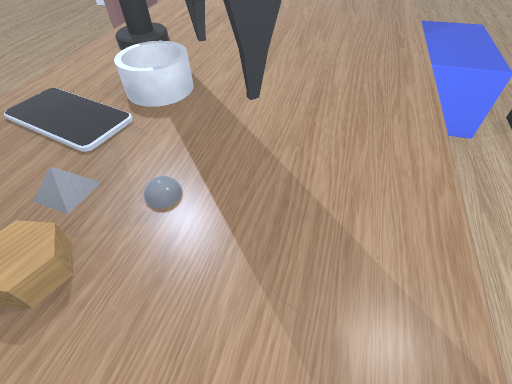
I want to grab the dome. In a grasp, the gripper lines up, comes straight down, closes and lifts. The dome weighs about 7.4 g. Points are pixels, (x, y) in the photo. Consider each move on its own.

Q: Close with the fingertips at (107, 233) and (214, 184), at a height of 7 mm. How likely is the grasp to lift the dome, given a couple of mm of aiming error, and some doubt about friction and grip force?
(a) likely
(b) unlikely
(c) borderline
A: b

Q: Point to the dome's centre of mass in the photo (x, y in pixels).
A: (161, 189)

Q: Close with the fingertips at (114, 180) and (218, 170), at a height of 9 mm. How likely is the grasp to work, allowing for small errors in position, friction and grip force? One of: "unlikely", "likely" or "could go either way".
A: unlikely
